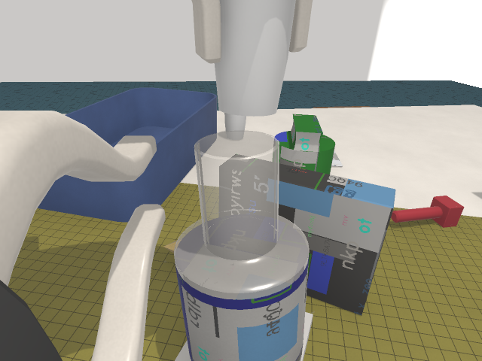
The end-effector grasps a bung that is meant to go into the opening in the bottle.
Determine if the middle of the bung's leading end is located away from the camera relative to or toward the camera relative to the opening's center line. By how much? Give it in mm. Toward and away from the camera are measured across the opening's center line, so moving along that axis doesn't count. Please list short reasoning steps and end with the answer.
Leading end at (247, 110), opening at (236, 142)
Gap along the axis ≈ 8.3 mm
Pushed straight in, it lands at (248, 129)
Its miss has a component of 12.7 px away from the camera
Scale that way ≈ 0.79 px/mm
Offset = 12.7 / 0.79 = 16.1 mm
Answer: Away, 16.1 mm
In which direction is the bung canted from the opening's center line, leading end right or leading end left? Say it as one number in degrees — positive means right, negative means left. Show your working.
Leading end at (247, 110)
30 mm back along its center line: (252, 29)
If it were straight, that would be at (245, 29)
The difference has a component of 6.9 px right
At about 2.71 px/mm, that's 6.9 / 2.71 = 2.5 mm
Its tail end leans asin(2.5 / 30) = 5° that way, so its leading end points left
Answer: -5
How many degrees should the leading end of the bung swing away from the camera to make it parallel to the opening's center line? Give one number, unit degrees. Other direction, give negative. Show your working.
If it were straight, the bung would be seen about 76° from end-on
It's seen about 79° from end-on
Its tail end leans 79 - 76 = 3° away from the camera, so its leading end points toward the camera
Answer: 3
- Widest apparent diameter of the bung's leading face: 58 px
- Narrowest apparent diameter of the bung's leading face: 11 px
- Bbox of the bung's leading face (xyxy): [218, 104, 276, 116]
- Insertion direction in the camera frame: [0.04, 0.90, 0.44]
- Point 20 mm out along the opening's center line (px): (234, 88)
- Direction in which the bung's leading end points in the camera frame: [-0.05, 0.92, 0.39]
